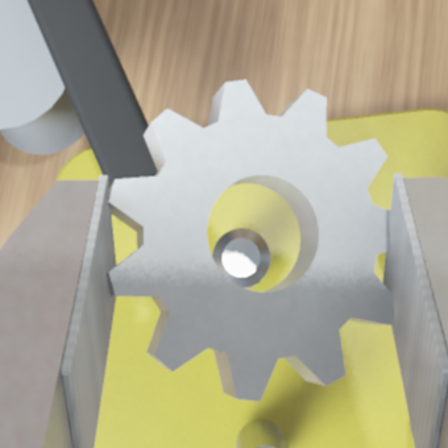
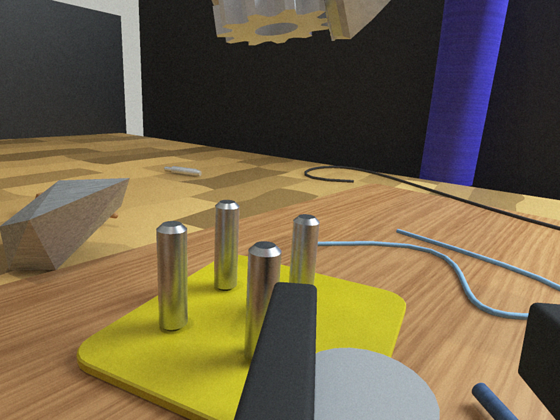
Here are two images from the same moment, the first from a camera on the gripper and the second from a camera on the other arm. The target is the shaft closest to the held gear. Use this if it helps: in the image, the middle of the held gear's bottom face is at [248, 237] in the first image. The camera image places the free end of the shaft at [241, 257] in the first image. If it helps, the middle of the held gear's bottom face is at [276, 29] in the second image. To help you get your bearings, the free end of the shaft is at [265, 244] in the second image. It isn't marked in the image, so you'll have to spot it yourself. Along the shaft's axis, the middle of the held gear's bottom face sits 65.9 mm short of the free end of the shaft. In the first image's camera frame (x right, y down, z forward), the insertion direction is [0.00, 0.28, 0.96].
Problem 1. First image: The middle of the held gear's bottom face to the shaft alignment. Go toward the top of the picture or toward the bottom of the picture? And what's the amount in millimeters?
1 mm up
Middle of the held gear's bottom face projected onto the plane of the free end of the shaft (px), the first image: [244, 262]
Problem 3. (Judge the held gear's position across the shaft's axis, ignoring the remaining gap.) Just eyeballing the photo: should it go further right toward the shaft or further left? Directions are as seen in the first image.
It should go further left.
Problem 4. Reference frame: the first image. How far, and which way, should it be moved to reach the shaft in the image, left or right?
1 mm left
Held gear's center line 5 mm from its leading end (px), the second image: [274, 11]
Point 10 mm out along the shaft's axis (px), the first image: [241, 254]
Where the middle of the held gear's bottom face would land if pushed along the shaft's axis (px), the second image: [265, 243]
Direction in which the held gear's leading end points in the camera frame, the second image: [0.12, 0.98, 0.18]
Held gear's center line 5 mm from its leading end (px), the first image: [258, 234]
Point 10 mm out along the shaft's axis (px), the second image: [266, 216]
